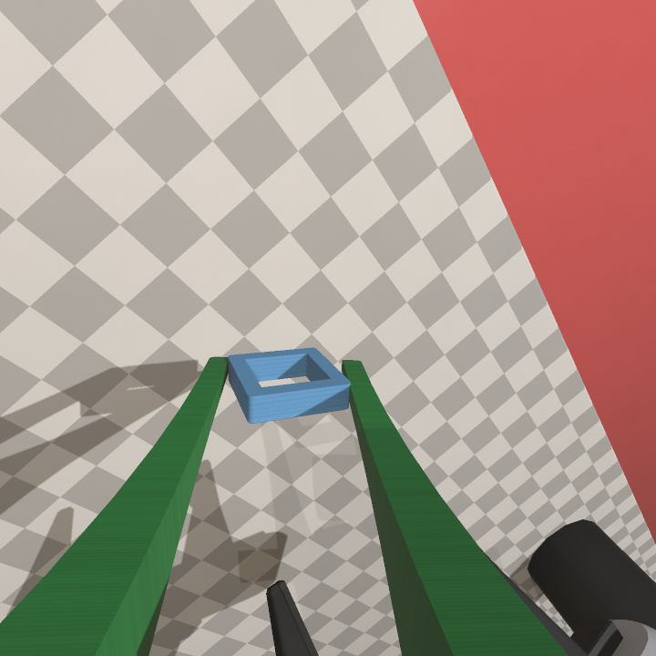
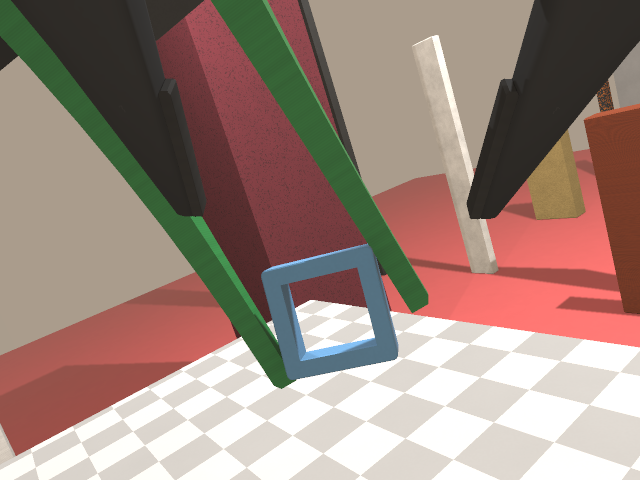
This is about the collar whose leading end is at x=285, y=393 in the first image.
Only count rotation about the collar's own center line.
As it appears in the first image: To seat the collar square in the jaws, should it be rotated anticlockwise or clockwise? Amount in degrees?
Clockwise, 18°
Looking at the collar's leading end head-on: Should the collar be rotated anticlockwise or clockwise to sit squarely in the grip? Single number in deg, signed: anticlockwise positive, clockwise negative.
18
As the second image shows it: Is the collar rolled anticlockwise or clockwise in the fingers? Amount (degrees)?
Clockwise, 18°
